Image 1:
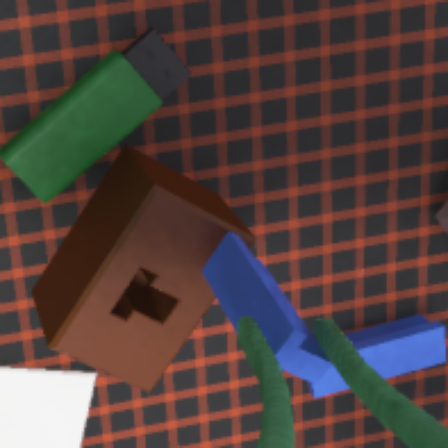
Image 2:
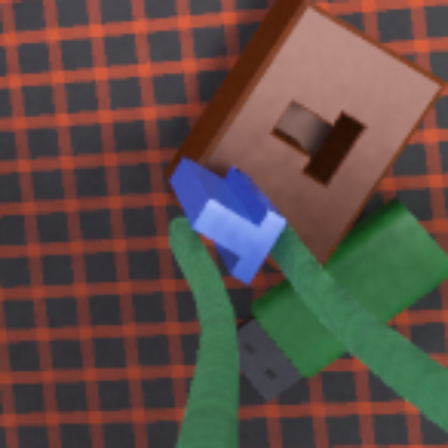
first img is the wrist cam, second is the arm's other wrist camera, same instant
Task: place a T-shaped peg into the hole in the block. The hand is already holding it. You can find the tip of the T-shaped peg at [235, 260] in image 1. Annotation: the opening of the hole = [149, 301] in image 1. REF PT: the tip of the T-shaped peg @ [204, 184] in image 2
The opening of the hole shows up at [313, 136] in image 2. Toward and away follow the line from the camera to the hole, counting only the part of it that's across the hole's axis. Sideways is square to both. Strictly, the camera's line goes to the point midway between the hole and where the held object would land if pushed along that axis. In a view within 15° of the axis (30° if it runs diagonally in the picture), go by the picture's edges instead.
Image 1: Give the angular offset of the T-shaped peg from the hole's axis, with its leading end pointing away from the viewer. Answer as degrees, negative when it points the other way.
-1
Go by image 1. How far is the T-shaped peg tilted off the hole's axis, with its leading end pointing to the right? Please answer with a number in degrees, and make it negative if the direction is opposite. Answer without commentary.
+3
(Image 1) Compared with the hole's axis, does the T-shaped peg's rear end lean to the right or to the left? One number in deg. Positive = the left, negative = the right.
+3
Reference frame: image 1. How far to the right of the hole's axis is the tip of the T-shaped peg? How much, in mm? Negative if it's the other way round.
+20
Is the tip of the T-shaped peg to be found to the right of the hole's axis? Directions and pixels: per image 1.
yes
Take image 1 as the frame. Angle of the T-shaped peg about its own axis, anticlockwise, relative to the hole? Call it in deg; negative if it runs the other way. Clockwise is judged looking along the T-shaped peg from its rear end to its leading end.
+2
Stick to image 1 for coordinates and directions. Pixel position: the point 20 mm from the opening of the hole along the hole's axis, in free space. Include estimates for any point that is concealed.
[177, 354]
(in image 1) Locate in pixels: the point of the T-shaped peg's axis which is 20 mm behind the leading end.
[269, 313]
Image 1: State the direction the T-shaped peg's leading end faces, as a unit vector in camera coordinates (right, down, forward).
[-0.12, -0.34, 0.93]
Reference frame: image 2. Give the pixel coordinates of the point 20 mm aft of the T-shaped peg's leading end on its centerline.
[219, 209]
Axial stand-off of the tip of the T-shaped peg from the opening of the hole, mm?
1 mm
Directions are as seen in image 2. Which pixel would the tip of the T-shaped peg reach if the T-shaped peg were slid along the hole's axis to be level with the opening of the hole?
[203, 183]
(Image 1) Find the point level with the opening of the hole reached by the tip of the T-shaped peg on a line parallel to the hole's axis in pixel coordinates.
[233, 258]
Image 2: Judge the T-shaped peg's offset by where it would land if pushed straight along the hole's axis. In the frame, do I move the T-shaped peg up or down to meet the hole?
up
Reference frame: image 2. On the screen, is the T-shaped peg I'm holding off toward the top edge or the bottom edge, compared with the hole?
bottom
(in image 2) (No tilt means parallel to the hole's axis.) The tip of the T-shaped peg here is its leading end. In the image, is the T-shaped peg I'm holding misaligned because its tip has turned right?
No
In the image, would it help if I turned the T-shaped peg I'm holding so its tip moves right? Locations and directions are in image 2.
Yes
